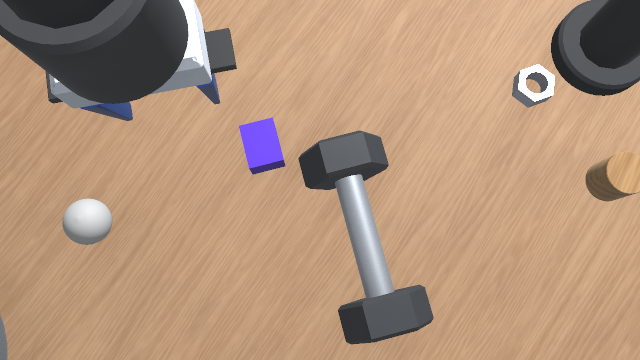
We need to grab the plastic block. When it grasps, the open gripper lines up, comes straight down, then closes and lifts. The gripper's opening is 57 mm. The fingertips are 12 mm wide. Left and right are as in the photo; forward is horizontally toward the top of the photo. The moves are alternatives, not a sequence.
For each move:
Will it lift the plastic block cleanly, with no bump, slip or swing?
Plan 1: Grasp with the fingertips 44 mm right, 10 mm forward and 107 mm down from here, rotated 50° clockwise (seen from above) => No.
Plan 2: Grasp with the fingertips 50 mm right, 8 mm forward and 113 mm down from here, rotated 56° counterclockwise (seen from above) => No.
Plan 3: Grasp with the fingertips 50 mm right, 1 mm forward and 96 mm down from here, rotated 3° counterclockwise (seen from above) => No.
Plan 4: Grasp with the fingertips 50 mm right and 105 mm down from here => Yes.
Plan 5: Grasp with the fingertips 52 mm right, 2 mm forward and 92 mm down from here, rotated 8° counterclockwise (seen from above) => No.
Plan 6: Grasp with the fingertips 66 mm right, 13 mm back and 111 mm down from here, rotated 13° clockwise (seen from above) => No.
